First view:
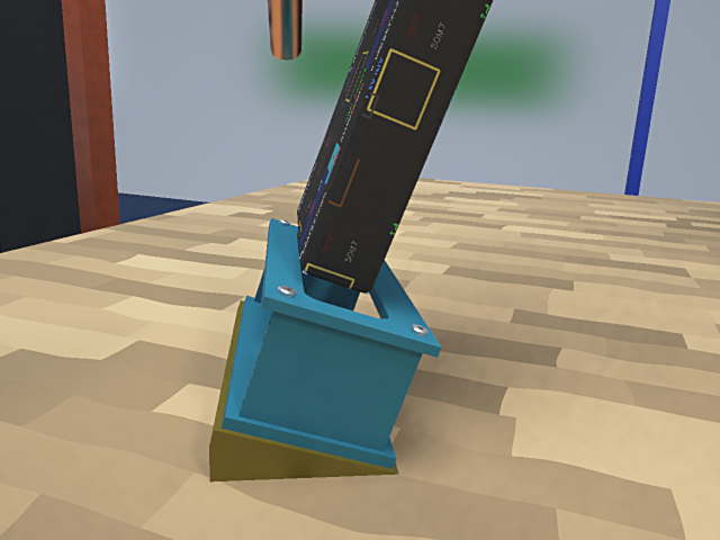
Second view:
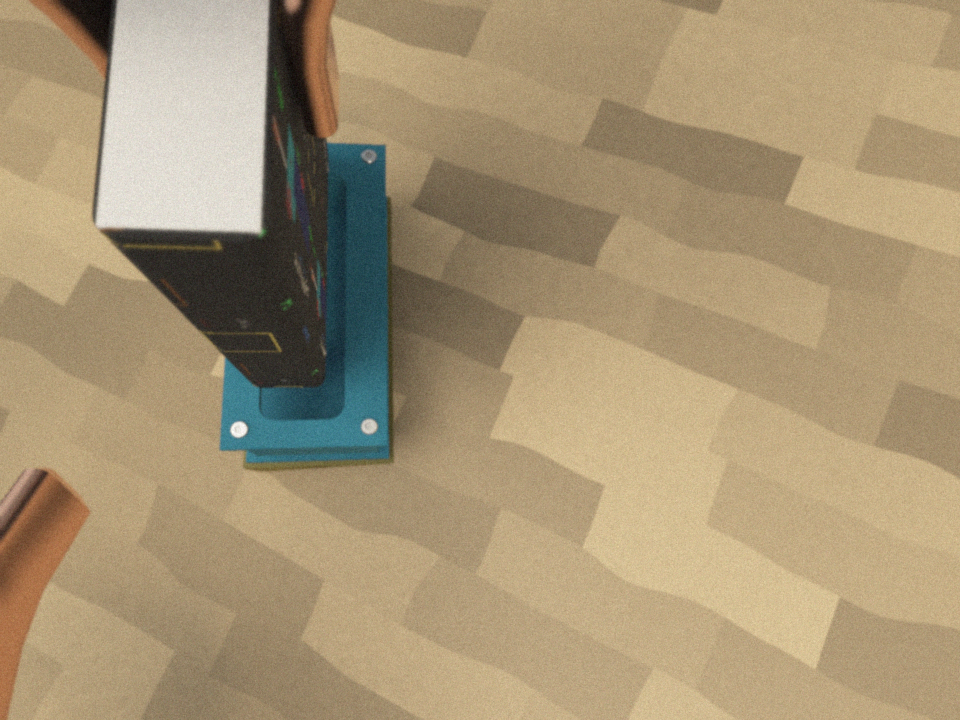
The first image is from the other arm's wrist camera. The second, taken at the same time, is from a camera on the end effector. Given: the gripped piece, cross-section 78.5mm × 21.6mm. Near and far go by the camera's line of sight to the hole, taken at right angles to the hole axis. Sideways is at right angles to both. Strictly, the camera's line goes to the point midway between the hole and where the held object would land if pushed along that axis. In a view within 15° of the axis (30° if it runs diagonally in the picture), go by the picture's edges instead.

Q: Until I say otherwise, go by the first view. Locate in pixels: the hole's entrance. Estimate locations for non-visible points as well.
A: (335, 268)
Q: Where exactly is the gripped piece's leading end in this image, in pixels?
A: (327, 246)
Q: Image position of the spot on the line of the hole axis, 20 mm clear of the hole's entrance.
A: (355, 211)
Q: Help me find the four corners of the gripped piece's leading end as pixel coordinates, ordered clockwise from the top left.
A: (298, 212), (344, 228), (368, 295), (302, 273)
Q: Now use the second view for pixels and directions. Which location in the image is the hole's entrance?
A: (305, 289)
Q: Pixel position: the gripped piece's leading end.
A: (291, 261)
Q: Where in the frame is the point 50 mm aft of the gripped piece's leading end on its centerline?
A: (265, 182)
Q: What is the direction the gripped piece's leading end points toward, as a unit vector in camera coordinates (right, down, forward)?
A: [-0.17, 0.21, 0.96]
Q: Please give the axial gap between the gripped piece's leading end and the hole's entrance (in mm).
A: 4.7 mm
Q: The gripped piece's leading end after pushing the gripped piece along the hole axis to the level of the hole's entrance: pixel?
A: (293, 267)
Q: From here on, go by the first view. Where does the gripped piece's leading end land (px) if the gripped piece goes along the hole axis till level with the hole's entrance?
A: (323, 259)
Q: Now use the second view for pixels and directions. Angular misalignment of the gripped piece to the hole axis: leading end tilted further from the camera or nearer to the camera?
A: Further
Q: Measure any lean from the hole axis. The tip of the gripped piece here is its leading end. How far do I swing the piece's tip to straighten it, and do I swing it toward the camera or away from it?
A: 3°, toward the camera
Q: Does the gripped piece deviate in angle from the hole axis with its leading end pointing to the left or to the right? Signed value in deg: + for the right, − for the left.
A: -1
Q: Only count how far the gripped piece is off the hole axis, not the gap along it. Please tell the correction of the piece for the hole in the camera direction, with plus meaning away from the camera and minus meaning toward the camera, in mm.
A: -8.2 mm
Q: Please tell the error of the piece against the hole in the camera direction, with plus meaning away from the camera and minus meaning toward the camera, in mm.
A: +8.2 mm
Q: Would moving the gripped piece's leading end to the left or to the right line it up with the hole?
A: Right
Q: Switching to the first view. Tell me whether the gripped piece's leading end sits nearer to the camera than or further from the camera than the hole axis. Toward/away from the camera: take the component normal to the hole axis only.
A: Further
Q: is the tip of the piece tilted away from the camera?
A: yes
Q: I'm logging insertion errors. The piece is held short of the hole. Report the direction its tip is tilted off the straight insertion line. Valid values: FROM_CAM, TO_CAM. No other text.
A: FROM_CAM
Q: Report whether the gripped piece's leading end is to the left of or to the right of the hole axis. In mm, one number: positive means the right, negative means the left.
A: -4.9
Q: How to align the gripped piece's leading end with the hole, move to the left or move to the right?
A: Right
